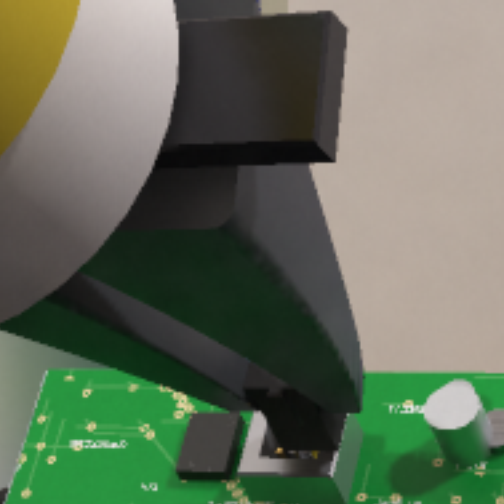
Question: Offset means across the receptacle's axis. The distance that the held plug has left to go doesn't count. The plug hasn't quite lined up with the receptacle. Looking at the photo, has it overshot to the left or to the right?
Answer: It has overshot to the right.

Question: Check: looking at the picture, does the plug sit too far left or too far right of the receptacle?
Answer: Too far right

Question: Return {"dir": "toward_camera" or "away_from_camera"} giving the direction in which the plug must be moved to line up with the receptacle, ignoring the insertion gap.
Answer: {"dir": "away_from_camera"}

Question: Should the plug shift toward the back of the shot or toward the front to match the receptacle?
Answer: Toward the back

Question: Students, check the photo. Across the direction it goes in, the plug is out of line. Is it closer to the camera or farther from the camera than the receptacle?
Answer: Closer
